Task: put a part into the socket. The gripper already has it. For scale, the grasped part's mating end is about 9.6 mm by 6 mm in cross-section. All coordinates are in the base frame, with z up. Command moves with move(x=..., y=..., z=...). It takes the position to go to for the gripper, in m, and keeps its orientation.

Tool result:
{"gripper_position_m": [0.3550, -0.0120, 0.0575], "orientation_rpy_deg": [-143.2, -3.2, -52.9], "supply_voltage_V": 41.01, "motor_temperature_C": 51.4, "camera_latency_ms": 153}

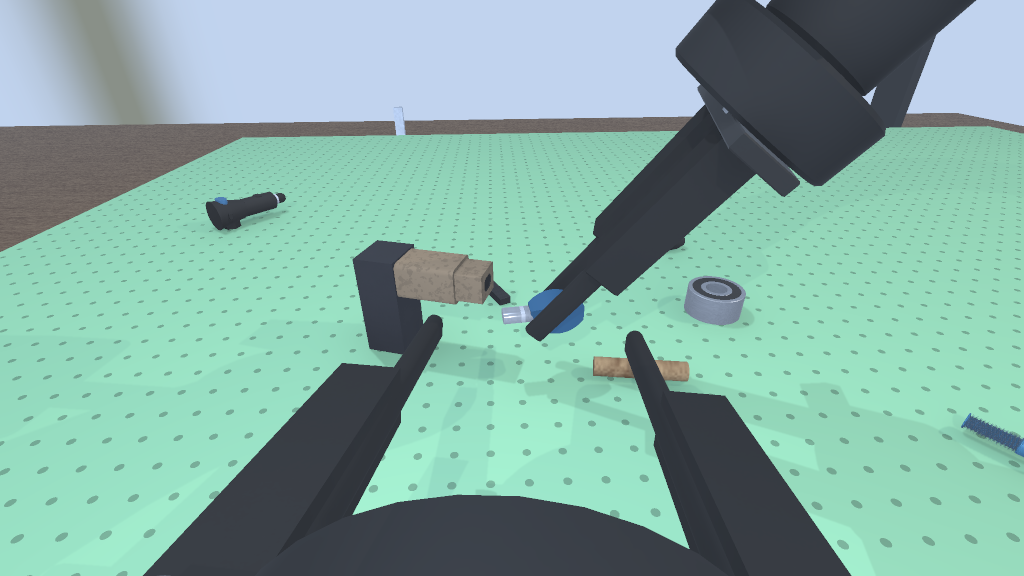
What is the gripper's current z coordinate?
0.0575 m
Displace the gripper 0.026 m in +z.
move(x=0.3550, y=-0.0120, z=0.0835)
